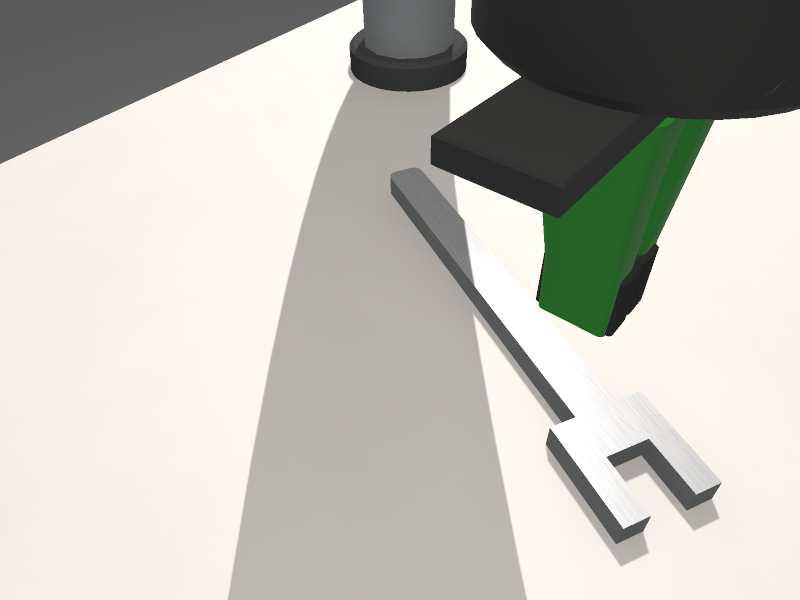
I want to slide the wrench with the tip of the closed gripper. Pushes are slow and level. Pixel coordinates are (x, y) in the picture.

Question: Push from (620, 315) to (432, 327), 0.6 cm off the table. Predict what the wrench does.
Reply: It slides, and turns clockwise by about 20° (seen from above).
